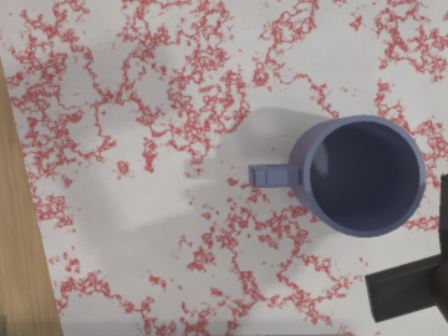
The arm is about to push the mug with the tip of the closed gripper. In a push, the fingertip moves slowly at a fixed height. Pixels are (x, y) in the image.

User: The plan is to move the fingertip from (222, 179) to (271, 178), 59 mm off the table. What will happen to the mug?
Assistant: It slides along with almost no turn.
